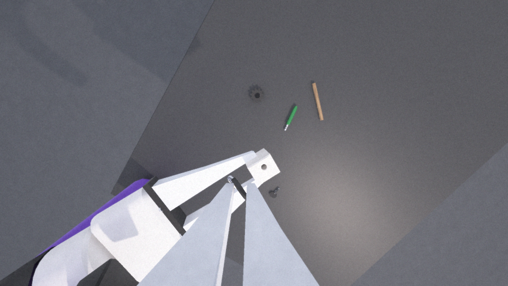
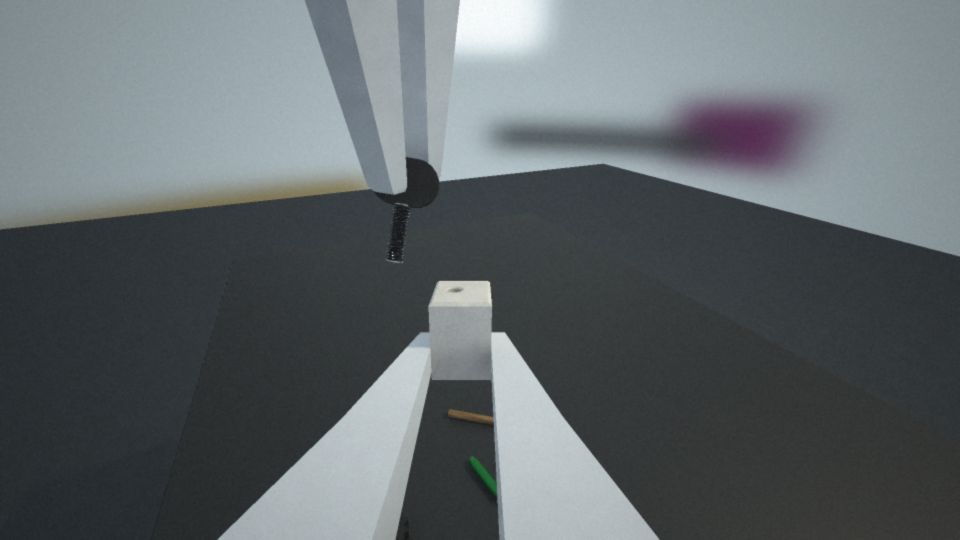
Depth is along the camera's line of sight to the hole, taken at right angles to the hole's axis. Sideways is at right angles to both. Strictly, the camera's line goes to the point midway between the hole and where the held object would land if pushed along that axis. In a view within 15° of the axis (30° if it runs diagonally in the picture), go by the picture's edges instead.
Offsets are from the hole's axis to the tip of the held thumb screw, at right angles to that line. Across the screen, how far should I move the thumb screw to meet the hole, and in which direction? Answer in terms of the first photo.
31 mm to the right
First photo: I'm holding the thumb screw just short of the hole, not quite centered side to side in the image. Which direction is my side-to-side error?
Leftward.
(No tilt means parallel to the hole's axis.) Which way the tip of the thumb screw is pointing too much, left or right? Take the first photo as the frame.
It points too much to the left.
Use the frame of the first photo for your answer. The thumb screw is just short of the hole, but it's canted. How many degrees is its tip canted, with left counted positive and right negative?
+15°
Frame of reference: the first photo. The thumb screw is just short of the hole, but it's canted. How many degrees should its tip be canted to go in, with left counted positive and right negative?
-15°
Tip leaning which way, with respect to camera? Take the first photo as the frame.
Toward the camera.
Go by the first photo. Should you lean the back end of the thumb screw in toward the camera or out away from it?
toward
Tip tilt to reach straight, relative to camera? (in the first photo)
7° away from the camera.
